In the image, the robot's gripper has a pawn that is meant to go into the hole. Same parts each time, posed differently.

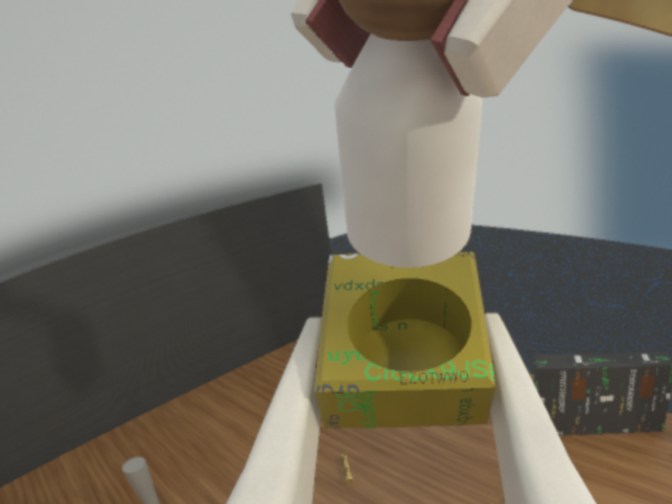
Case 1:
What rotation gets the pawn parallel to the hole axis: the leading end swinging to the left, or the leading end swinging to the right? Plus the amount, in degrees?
0 degrees
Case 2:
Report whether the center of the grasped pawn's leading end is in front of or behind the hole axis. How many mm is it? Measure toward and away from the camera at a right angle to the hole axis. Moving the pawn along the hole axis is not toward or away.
0.0 mm
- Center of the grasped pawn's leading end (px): (408, 227)
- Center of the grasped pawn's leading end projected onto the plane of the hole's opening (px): (409, 321)

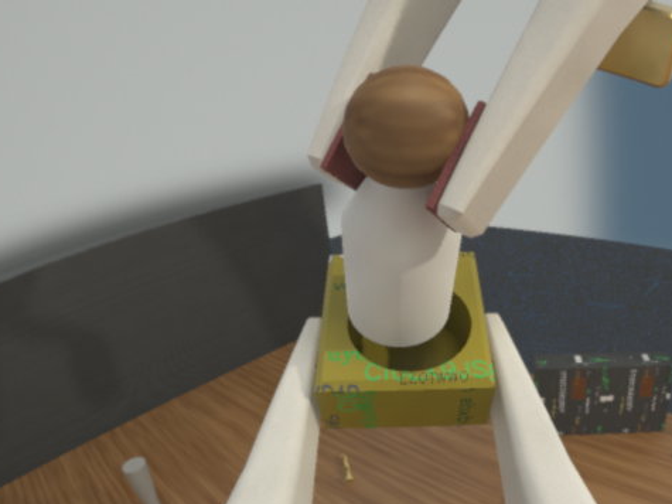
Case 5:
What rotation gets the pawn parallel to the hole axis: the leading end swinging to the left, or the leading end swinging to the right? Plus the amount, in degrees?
Right, 3 degrees
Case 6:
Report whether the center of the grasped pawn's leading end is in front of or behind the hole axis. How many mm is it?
Behind, 3.9 mm
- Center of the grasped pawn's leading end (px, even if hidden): (398, 306)
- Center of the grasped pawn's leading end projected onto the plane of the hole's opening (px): (398, 309)
